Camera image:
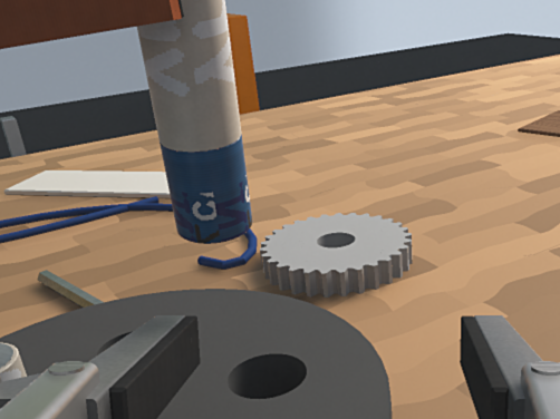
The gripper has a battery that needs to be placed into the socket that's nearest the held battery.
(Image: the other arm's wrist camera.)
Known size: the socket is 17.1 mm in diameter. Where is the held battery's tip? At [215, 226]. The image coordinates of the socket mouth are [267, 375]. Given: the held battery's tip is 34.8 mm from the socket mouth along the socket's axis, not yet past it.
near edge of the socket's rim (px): [271, 397]
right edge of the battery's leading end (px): [252, 221]
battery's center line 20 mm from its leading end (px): [199, 127]
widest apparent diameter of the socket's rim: 80 px
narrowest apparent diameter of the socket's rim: 44 px
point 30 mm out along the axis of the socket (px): [247, 248]
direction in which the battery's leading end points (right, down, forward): [0.00, 0.83, 0.55]
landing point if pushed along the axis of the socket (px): [241, 375]
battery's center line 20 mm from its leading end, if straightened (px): [197, 123]
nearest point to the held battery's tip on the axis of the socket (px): [244, 225]
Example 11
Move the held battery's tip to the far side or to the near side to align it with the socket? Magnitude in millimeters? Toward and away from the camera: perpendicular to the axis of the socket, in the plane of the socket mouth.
near side, 1.6 mm
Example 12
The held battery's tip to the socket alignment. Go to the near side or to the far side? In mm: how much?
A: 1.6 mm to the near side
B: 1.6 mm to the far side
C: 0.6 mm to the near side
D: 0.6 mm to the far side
A
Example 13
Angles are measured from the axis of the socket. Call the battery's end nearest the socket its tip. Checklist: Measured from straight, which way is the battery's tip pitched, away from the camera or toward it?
The tip is pitched 7.6° away from the camera.
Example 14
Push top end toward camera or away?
away
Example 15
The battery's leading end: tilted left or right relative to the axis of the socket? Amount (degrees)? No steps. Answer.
left, 0.9°
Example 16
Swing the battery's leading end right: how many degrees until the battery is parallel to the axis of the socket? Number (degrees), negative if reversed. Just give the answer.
0.9
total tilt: 7.6°
